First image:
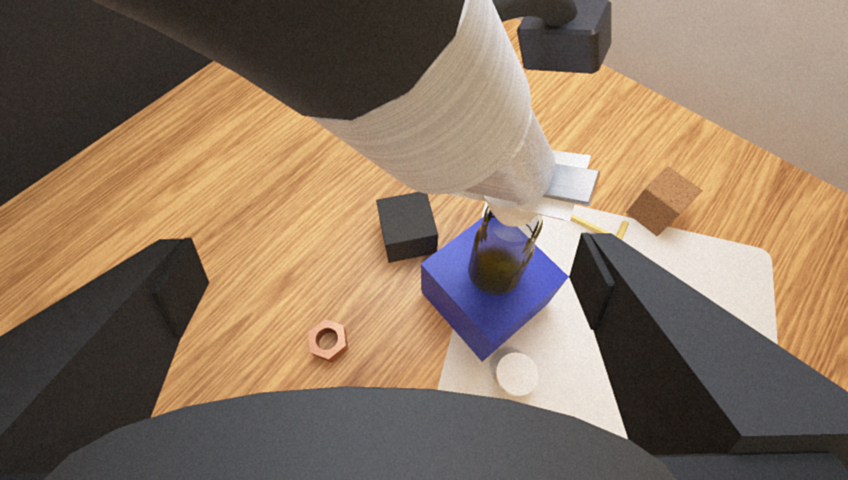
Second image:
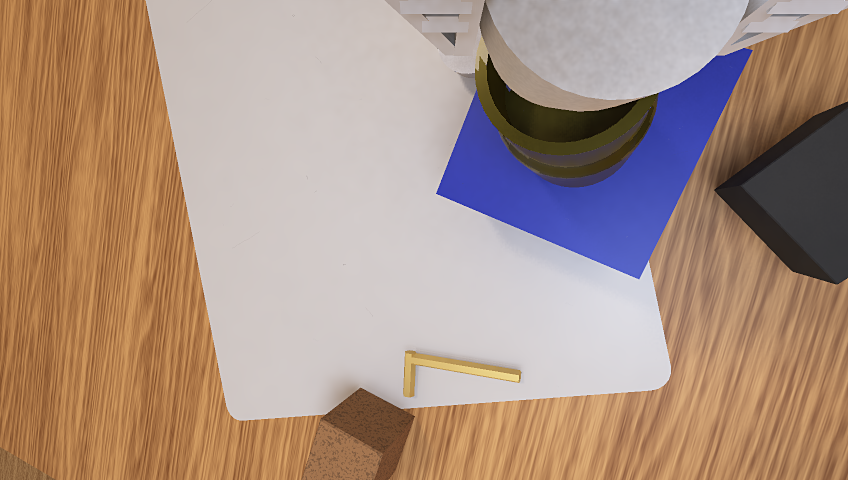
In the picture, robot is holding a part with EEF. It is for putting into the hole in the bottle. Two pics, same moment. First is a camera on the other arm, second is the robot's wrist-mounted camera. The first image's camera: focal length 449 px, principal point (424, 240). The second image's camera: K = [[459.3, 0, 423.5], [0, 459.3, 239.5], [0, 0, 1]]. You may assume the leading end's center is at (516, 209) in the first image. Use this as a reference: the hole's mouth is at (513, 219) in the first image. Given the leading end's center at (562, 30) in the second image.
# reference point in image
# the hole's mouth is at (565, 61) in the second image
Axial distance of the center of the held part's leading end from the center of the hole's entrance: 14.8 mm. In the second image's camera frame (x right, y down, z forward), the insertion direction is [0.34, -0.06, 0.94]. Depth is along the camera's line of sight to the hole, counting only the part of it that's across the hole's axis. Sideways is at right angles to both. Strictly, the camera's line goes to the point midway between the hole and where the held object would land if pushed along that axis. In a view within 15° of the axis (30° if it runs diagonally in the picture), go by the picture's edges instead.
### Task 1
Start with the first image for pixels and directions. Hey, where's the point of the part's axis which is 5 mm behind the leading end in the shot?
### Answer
(515, 204)

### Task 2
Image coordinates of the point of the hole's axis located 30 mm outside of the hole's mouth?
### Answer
(522, 195)

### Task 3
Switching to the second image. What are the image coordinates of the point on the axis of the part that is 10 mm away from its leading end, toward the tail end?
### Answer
(581, 6)

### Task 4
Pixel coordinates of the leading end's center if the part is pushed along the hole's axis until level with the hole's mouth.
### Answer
(566, 56)

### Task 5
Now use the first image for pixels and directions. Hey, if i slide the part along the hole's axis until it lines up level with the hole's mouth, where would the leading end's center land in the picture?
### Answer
(512, 220)

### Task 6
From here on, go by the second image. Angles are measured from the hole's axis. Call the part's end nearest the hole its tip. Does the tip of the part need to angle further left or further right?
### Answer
Further right

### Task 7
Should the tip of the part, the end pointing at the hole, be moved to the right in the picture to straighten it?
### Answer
Yes

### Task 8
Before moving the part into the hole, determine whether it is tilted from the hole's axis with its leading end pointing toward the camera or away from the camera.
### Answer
Away

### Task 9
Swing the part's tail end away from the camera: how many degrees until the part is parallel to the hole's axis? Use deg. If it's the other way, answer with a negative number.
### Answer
4

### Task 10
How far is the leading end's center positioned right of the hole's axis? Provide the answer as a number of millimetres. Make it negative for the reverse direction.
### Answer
0.2

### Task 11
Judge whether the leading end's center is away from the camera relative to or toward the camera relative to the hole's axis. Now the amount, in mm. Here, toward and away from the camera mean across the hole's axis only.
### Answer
Away, 1.0 mm

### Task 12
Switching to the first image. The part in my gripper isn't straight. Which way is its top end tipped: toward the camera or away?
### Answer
Away from the camera.

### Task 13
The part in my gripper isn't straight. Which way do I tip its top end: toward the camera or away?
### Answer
Toward the camera.
